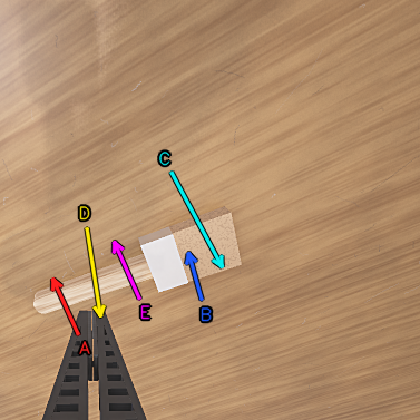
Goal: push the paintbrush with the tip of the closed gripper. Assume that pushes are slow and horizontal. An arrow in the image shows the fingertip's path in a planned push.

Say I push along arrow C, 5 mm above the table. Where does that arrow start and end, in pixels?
From [171, 172] to [221, 266]

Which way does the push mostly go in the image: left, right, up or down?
down

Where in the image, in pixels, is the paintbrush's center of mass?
[150, 265]

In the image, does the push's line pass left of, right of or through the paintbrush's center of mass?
Right of it

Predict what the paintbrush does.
It slides, and turns clockwise by about 35° (seen from above).
